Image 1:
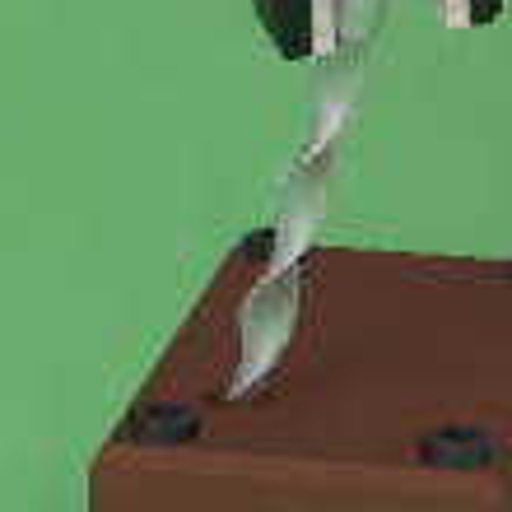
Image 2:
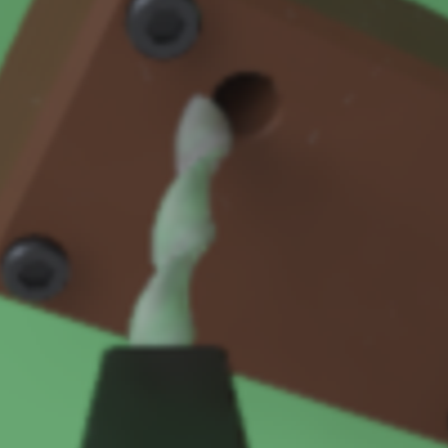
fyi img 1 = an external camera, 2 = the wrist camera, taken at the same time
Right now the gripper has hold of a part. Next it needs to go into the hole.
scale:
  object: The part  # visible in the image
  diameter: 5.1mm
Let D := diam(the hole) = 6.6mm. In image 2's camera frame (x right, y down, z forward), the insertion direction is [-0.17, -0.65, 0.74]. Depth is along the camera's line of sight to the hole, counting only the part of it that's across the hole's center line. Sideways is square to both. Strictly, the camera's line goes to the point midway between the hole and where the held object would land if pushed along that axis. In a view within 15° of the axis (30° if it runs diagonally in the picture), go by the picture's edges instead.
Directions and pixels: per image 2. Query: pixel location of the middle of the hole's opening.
(245, 106)

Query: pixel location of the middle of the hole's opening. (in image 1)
(236, 396)

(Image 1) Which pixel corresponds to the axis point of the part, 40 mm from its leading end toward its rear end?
(352, 23)

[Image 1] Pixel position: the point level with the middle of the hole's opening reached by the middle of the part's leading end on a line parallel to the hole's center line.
(245, 409)

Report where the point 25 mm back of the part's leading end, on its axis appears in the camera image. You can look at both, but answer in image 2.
(170, 300)

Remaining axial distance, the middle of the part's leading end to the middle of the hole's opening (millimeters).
2 mm

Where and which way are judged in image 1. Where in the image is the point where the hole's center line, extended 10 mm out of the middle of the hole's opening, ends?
(238, 292)

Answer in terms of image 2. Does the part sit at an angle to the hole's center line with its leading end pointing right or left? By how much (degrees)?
right, 19.9 degrees

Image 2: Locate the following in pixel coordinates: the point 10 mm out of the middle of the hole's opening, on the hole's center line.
(269, 159)

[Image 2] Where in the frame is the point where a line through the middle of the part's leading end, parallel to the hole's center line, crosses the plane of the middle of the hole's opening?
(207, 108)

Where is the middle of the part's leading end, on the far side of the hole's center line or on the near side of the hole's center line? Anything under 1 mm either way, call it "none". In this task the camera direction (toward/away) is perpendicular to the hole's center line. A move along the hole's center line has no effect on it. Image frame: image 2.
near side

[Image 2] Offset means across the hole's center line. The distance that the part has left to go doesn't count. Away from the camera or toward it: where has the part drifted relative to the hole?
Toward it

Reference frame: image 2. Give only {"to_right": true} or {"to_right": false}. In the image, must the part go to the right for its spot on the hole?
{"to_right": true}

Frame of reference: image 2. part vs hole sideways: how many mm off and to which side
3 mm, left

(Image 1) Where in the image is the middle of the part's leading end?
(245, 390)

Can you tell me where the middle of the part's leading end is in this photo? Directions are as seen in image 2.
(210, 117)

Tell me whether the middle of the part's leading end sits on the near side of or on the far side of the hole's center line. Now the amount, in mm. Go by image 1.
near side, 3 mm
